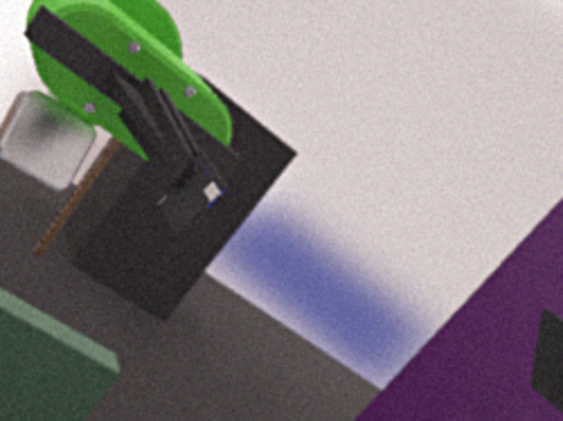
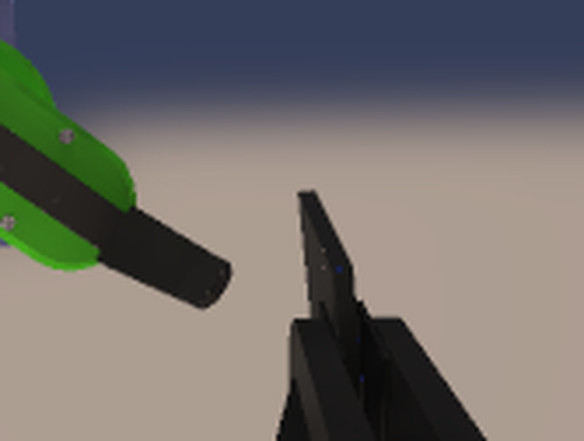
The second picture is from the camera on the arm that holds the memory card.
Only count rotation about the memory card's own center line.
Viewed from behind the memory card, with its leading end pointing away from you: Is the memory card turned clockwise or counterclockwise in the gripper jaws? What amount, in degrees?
Counterclockwise, 6 deg
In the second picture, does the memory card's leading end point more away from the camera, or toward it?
Away
